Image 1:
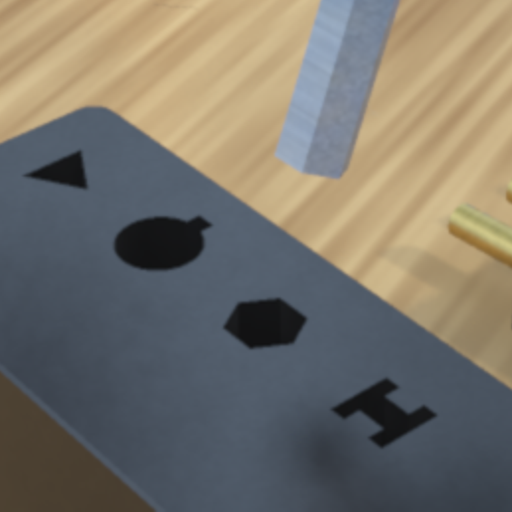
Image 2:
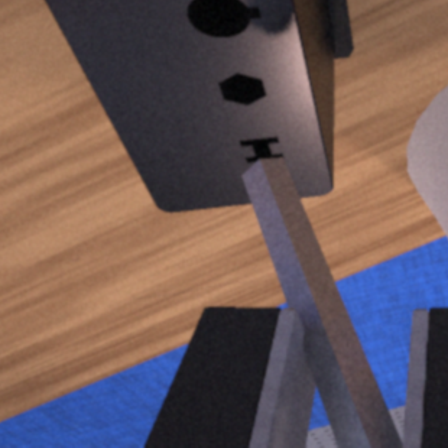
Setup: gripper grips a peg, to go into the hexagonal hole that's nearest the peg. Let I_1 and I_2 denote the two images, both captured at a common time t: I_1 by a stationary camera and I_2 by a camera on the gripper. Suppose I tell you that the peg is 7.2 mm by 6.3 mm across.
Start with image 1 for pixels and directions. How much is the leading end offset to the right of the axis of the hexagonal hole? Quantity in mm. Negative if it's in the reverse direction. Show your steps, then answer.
Leading end at [311, 162], hexagonal hole at [265, 323]
Gap along the axis ≈ 16.6 mm
Pushed straight in, it lands at [311, 307]
Its miss has a component of 46.6 px right
Scale that way ≈ 10.58 px/mm
Offset = 46.6 / 10.58 = 4.4 mm
=> +4.4

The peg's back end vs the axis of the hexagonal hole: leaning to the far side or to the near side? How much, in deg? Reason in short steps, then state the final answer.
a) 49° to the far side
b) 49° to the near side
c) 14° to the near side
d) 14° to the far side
If it were straight, the peg would be seen about 56° from end-on
It's seen about 70° from end-on
Its back end leans 70 - 56 = 14° to the far side, so its leading end points to the near side
=> d

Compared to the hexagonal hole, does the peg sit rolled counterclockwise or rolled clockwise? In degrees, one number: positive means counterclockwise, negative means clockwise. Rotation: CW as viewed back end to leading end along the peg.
+3

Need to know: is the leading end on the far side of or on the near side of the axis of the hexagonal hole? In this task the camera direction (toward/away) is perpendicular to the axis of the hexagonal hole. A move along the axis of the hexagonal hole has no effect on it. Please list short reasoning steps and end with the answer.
Image 1: leading end at [311, 162], hexagonal hole at [265, 323]
Image 2: leading end at [265, 173], hexagonal hole at [242, 89]
Let g be the gap along the axis, d the offset away from image 1's camera, and s the offset to the right in image 1
s ≈ 4.4 mm
In image 1 it looks 14.4 mm out along the axis: 0.78 g + 0.62 d - 0.01 s = 14.4
In image 2 it looks 12.0 mm out along the axis: 0.74 g - 0.62 d + 0.26 s = 12.0
Solving: g = 16.6 mm, d = 2.4 mm
=> far side

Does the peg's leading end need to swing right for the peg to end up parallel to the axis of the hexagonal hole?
yes

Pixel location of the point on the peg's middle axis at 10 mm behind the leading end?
[342, 61]

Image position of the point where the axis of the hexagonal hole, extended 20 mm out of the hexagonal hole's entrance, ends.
[262, 145]

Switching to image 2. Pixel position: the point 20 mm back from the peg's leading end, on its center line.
[309, 287]

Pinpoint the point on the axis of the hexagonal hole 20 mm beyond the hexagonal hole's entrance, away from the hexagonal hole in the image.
[227, 192]

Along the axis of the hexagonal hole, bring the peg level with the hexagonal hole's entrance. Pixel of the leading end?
[273, 90]

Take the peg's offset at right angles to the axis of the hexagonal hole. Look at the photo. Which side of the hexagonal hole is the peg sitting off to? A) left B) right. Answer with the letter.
B

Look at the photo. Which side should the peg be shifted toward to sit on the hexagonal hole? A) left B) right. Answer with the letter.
A
